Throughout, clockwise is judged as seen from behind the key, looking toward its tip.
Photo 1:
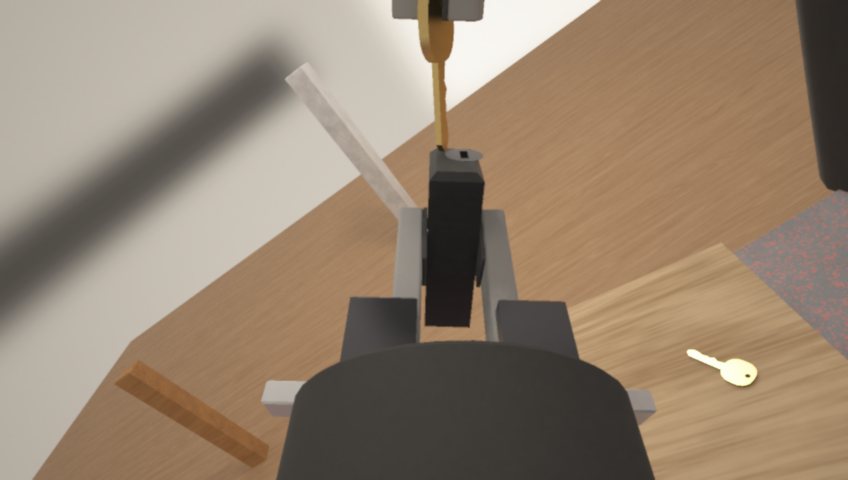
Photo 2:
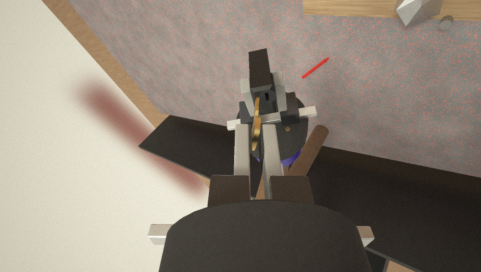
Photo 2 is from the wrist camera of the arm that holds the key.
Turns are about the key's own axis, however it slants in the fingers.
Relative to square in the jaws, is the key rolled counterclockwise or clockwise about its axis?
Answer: Clockwise
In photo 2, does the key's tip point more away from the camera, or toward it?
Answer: Away
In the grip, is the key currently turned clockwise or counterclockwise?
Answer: Clockwise
